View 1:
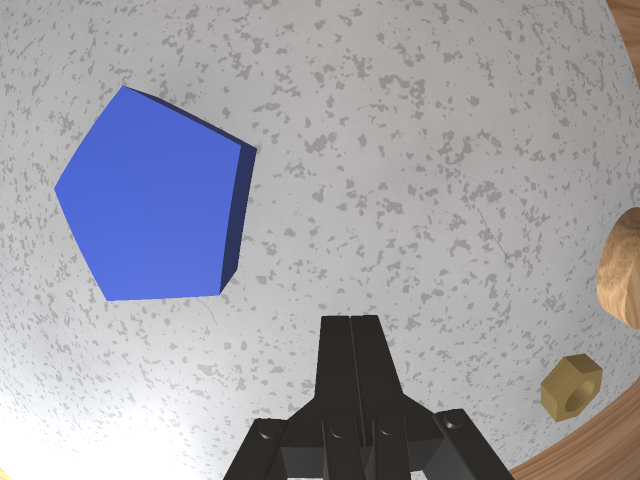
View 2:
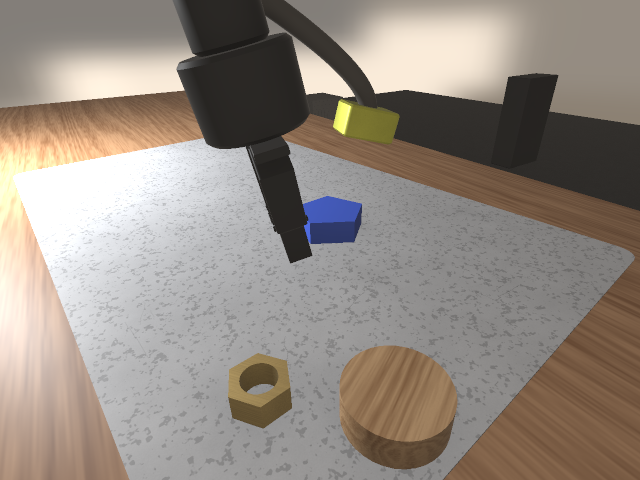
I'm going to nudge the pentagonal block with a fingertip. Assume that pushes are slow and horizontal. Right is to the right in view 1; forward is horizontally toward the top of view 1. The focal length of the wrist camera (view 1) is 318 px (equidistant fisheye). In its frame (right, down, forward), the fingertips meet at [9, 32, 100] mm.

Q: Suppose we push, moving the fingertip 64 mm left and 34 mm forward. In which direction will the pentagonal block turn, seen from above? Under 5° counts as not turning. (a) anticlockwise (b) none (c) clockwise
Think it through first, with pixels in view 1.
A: The push goes from [348, 338] to [149, 238].
In view 1, it goes mostly left.
The center of mass is at [153, 200]. Projected to the push's height, it's at [149, 201].
The push's line passes below the center of mass.
Pushing left, below the center of mass, turns it clockwise.
Answer: c

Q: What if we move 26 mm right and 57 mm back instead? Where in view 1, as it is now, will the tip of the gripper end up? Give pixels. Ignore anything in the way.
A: [401, 443]

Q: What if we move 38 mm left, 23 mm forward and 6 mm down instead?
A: [230, 266]
